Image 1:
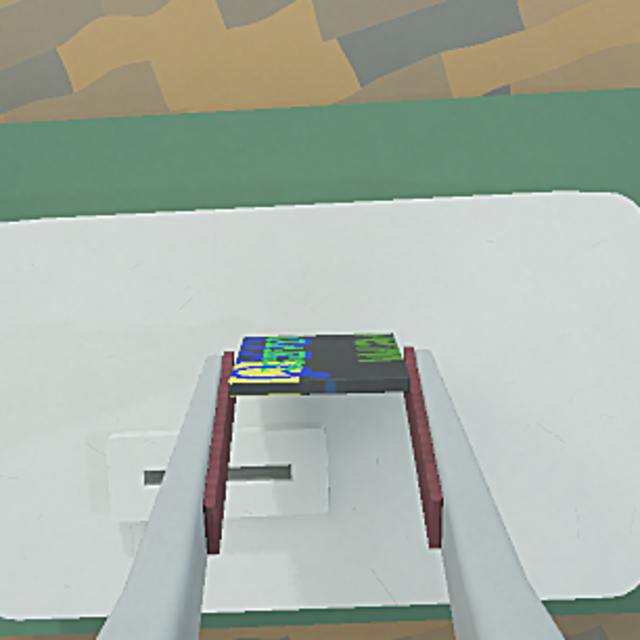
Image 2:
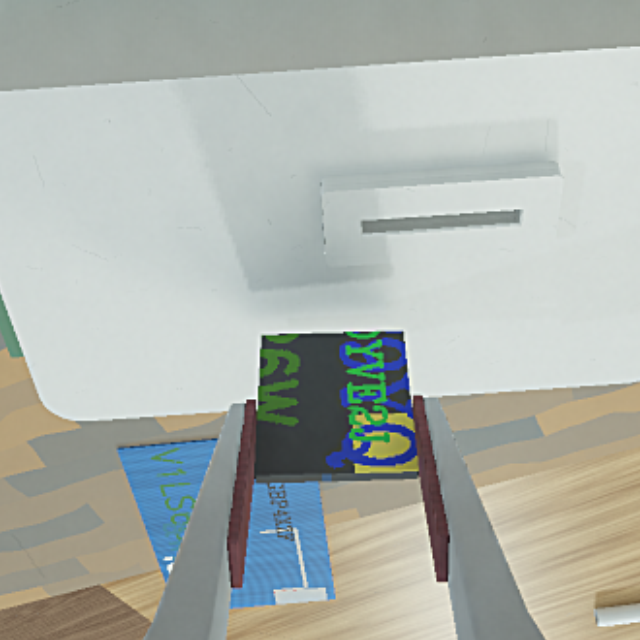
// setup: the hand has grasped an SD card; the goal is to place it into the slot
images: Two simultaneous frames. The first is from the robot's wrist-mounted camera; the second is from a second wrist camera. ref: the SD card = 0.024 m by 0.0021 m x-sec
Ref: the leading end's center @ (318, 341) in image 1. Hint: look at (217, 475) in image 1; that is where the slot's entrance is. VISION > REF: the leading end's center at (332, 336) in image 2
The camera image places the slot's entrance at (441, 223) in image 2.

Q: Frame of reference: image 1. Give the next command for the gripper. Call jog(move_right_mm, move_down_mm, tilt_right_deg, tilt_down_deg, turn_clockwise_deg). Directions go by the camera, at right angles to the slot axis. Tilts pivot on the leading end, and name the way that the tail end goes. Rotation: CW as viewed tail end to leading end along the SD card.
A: jog(-16.7, 22.6, -2, -3, -1)
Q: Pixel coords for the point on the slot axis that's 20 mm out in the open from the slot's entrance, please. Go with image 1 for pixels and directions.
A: (200, 511)
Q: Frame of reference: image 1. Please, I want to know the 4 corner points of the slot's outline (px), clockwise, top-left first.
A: (143, 471), (290, 465), (291, 480), (144, 486)
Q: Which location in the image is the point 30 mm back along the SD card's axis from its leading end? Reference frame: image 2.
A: (336, 467)
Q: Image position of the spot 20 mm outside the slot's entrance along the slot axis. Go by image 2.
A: (459, 309)
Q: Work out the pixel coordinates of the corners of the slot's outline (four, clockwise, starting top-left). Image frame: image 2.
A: (362, 221), (521, 210), (519, 224), (362, 235)
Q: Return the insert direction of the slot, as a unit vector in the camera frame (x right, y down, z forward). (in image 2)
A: [-0.05, -0.72, 0.69]
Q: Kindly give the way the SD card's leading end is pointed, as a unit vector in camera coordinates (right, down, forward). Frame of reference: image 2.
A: [-0.02, -0.69, 0.73]
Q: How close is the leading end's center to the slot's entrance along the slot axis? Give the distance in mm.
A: 1 mm
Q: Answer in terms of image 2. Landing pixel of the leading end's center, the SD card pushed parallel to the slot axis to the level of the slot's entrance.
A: (332, 334)
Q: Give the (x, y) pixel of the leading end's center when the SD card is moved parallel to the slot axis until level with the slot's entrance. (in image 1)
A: (318, 340)
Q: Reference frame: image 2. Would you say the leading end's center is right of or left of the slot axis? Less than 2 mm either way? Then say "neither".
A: Left
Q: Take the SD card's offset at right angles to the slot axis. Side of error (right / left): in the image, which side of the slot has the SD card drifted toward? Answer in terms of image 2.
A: Left
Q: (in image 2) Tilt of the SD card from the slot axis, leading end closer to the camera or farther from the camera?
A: Farther
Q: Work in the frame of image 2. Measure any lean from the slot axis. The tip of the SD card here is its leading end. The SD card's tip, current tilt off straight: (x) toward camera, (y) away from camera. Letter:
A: y
